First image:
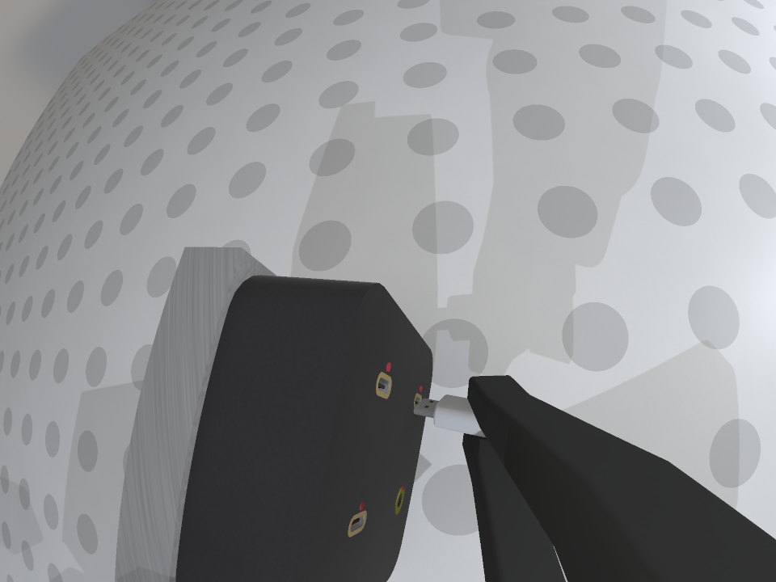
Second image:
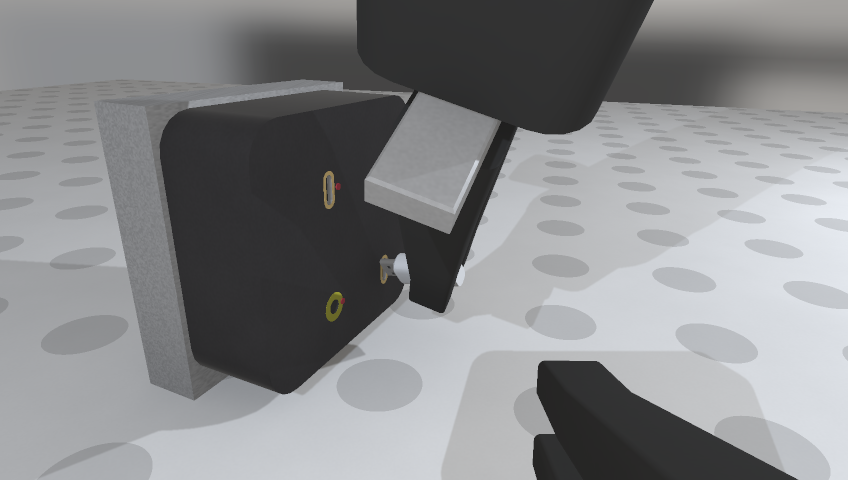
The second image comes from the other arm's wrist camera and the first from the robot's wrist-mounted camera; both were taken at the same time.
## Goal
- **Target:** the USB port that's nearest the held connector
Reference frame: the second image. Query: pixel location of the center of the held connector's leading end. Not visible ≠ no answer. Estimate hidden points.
(384, 266)
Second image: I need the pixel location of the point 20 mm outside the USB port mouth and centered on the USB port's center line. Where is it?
(435, 280)
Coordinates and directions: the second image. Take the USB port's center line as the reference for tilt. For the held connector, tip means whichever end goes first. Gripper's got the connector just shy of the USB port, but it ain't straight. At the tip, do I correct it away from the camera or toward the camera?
Toward
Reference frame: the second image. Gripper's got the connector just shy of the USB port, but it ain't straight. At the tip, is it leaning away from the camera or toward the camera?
Away
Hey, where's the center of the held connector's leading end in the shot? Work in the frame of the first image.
(418, 405)
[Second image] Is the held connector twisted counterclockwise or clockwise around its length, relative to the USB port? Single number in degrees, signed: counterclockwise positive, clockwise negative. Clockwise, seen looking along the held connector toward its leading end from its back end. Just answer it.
32
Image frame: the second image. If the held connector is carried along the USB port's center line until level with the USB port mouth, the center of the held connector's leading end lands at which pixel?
(382, 266)
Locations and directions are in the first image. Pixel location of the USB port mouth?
(417, 402)
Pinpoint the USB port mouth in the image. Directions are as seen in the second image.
(384, 269)
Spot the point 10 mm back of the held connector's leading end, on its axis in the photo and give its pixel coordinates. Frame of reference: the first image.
(449, 412)
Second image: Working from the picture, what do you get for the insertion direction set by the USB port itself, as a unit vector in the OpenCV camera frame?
[-0.90, -0.17, 0.39]
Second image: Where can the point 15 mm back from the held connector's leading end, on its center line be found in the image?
(421, 269)
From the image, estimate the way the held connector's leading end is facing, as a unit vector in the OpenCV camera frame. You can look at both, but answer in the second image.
[-0.86, -0.04, 0.50]
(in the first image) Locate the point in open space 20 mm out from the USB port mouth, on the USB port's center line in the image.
(482, 410)
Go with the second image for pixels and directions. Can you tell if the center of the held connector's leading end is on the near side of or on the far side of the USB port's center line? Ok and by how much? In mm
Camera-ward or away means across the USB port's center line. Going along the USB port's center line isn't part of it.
1.7 mm to the near side
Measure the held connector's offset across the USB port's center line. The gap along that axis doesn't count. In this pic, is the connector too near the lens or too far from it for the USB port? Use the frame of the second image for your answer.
Too near
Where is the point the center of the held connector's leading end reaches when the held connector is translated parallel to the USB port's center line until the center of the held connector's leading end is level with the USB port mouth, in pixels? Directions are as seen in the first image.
(416, 405)
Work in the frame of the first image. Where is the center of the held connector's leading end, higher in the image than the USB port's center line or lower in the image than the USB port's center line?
lower
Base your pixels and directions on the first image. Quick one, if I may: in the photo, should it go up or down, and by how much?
Up, 1.0 mm
